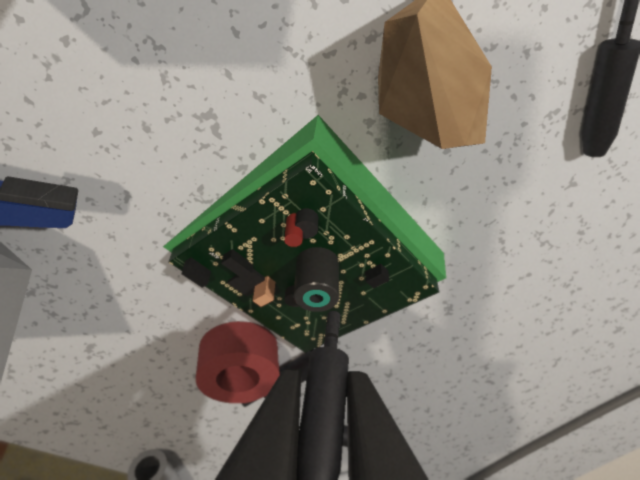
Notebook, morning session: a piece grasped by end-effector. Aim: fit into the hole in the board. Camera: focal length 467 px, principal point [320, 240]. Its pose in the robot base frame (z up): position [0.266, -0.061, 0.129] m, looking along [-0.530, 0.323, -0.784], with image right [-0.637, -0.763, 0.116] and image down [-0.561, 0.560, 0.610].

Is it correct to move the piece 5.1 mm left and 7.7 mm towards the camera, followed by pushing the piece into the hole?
No. That move goes the wrong way. Tilt the piece's back end 5° right, pivoting on its tip. Shift the piece 5.1 mm left and 7.7 mm away from the camera. Then push it straight in.

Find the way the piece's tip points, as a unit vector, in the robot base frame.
[-0.07, -0.23, -0.97]

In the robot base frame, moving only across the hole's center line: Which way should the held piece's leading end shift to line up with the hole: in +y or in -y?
+y

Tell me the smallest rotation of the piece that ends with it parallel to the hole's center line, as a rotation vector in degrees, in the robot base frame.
[4, -4, 1]

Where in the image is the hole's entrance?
[316, 298]

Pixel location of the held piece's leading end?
[334, 313]

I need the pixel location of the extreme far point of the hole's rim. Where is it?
[316, 302]

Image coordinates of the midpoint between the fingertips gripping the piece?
[324, 374]

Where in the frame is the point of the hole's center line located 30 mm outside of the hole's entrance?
[313, 390]

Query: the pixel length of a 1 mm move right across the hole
3.3

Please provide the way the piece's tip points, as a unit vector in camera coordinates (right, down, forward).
[0.11, -0.68, 0.72]

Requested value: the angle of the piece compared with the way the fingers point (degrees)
5

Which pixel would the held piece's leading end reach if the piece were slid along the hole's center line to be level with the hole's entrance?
[333, 282]
